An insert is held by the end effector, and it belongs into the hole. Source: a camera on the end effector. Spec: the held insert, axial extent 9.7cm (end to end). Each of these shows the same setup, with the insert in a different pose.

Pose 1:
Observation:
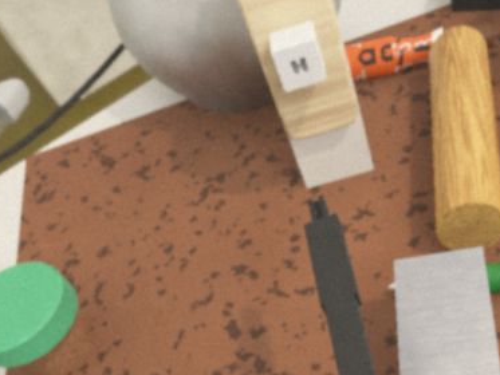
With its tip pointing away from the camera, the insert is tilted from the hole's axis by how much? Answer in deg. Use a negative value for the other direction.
2
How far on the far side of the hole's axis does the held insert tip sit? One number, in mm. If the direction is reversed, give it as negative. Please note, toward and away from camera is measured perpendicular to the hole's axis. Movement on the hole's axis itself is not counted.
0.5
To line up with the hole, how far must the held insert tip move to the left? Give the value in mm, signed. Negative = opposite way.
-1.2

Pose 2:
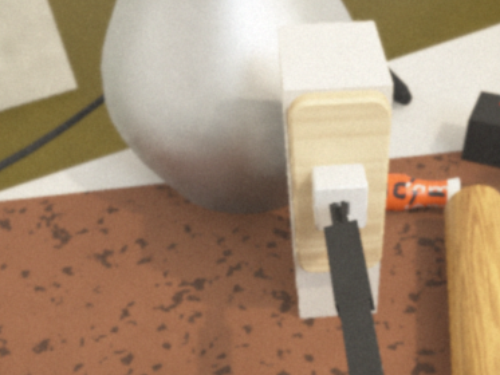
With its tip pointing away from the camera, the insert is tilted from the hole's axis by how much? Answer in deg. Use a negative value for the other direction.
0
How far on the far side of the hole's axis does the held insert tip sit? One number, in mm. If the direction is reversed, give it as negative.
-3.8
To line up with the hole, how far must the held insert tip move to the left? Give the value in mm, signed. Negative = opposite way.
-0.8

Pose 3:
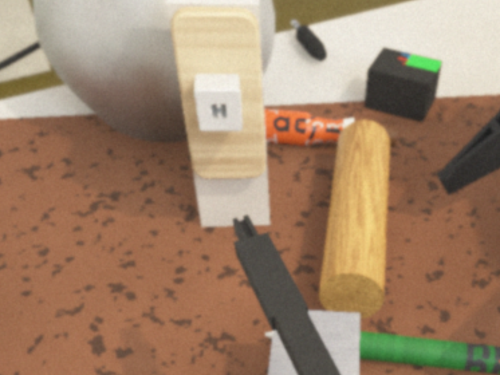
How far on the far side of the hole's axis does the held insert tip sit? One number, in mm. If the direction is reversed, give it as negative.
-6.8
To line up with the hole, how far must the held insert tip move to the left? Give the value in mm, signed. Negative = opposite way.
5.7

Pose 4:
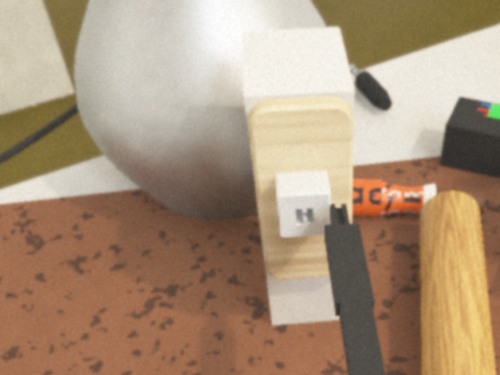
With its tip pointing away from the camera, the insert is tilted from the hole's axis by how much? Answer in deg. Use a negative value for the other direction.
0
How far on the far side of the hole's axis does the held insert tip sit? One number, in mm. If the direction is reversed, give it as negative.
-2.6
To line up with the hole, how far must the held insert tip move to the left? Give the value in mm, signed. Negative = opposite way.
8.8

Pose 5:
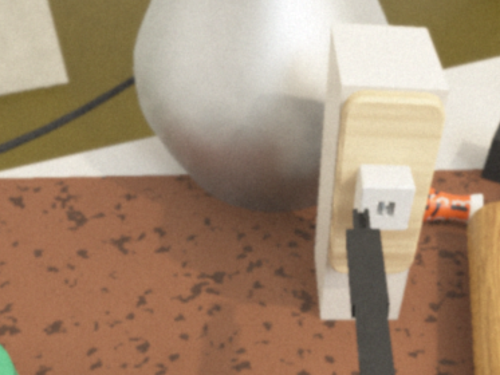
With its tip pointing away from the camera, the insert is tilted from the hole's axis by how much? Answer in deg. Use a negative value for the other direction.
1
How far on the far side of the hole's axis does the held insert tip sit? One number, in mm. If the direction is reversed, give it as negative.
-1.9
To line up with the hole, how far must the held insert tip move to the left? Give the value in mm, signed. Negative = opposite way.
-6.8

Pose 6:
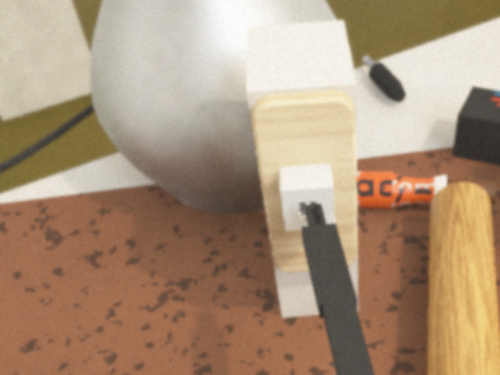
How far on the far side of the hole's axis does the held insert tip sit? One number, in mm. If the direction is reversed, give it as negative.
-4.1
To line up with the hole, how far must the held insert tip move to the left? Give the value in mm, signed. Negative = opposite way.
1.3

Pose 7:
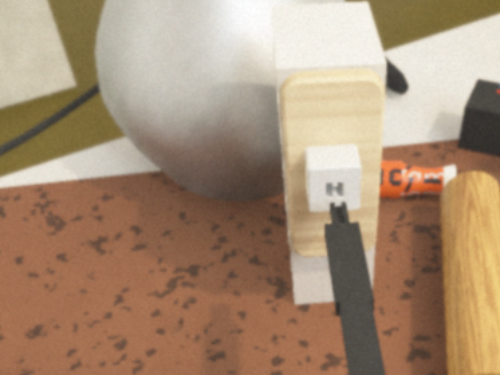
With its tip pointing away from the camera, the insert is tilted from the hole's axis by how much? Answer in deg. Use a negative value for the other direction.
0
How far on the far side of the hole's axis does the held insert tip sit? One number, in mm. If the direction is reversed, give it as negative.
0.0
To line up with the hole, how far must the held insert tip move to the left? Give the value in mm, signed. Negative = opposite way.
0.0
